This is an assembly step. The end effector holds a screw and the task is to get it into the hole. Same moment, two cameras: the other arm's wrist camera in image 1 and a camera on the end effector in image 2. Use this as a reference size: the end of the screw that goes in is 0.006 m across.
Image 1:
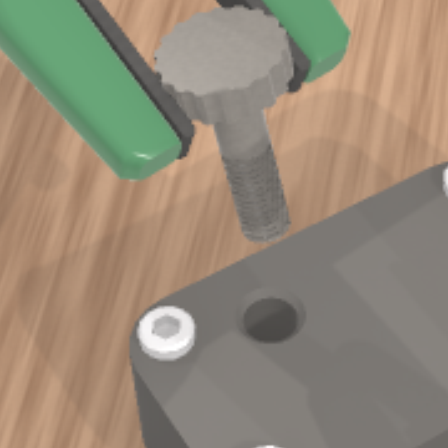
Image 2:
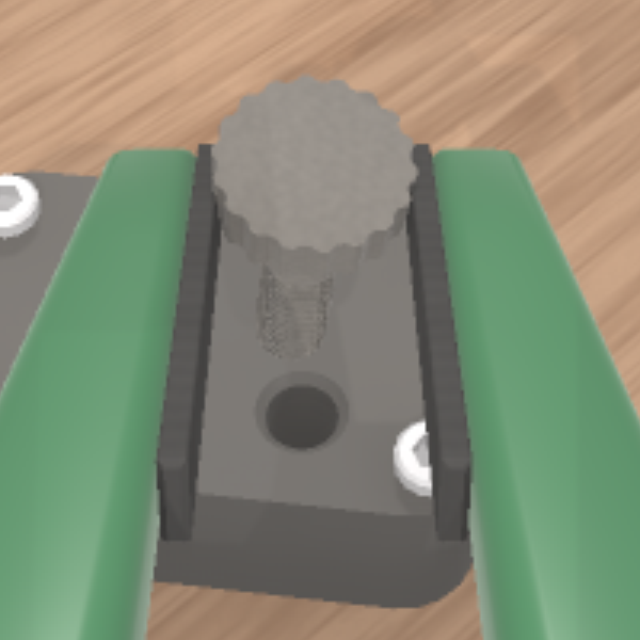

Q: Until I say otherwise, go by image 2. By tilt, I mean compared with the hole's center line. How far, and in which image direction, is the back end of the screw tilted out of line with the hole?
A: 4° to the right

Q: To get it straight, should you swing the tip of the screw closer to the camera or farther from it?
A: closer

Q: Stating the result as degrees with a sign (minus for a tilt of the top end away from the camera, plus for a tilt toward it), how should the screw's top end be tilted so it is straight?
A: -8°

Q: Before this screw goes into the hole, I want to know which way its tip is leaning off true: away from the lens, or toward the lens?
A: Away from the lens

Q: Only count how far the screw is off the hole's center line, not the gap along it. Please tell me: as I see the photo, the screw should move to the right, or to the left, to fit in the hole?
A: To the right

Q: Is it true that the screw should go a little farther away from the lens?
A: Yes

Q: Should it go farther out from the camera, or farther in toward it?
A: Farther out from the camera, 1 mm.
